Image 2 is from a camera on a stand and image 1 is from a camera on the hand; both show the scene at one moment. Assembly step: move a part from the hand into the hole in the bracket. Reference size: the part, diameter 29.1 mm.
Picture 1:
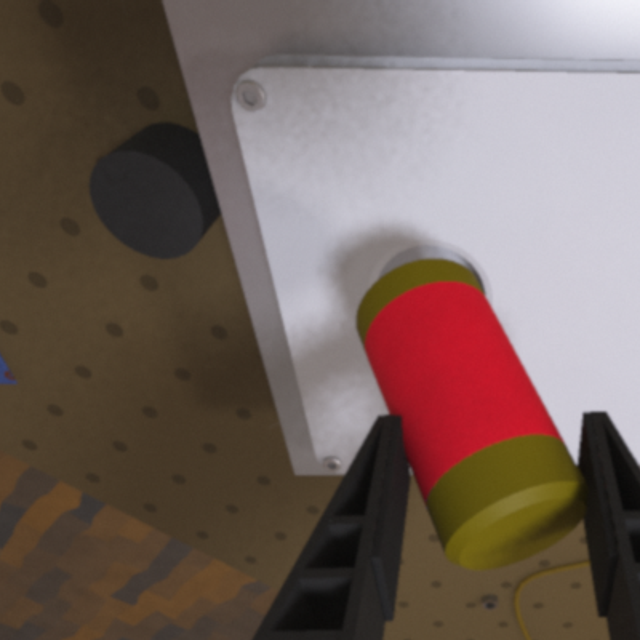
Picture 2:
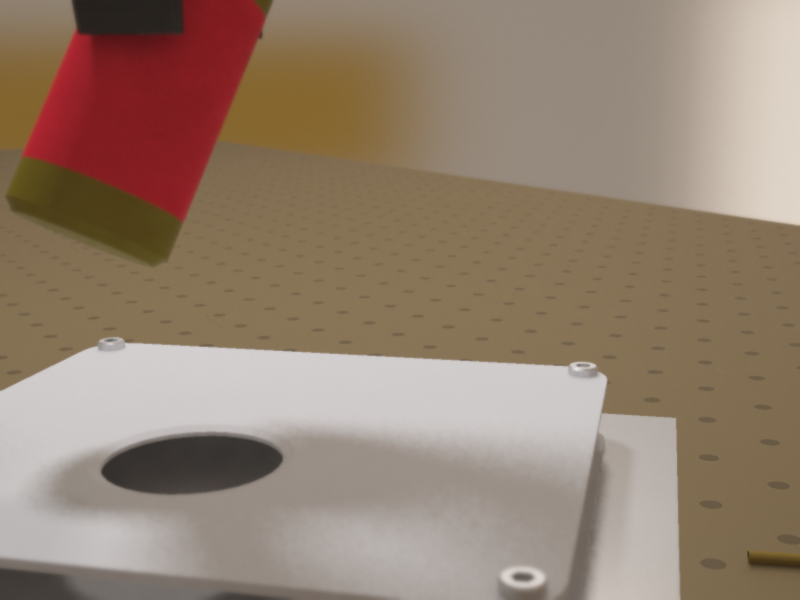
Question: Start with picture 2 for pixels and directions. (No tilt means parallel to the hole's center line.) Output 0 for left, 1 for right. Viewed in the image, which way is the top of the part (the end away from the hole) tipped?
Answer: 1
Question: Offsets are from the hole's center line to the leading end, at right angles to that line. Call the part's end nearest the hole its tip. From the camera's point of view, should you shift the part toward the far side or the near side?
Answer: The near side
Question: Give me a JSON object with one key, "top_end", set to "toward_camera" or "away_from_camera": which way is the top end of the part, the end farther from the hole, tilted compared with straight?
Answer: {"top_end": "away_from_camera"}
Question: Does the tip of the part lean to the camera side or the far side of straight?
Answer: It leans to the camera side, by 13°.
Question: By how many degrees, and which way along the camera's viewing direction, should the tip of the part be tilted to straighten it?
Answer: 13° away from the camera
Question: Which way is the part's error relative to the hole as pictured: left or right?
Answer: Left
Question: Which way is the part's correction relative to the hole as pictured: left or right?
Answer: Right
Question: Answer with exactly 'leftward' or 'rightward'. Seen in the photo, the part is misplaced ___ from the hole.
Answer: leftward
